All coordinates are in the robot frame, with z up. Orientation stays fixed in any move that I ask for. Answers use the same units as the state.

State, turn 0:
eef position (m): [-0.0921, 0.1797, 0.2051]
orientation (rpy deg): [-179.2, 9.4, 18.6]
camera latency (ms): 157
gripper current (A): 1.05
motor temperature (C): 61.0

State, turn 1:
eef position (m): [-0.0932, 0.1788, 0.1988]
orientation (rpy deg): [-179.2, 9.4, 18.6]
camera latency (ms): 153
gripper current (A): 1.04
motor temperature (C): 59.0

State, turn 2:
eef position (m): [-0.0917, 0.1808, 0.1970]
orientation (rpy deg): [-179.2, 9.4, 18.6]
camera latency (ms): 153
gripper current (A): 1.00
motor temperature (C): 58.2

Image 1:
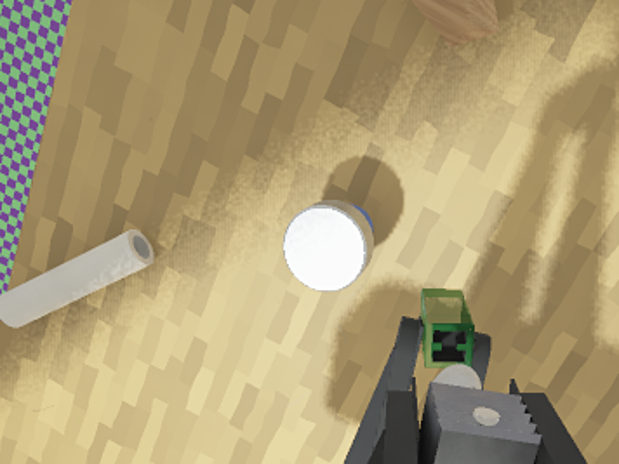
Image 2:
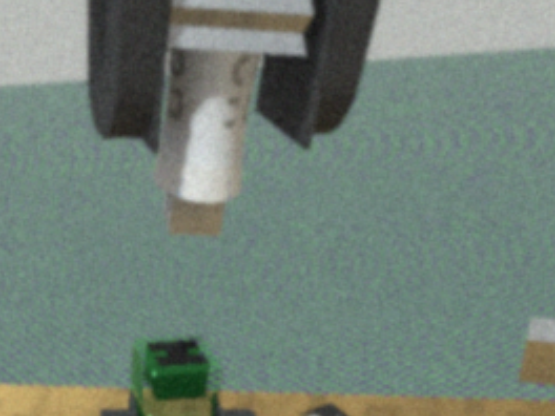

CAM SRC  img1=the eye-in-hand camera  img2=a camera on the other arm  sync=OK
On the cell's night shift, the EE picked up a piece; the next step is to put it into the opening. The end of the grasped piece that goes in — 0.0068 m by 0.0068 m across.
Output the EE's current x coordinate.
-0.0917 m
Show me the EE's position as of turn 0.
[-0.0921, 0.1797, 0.2051]
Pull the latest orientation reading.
[-179.2, 9.4, 18.6]
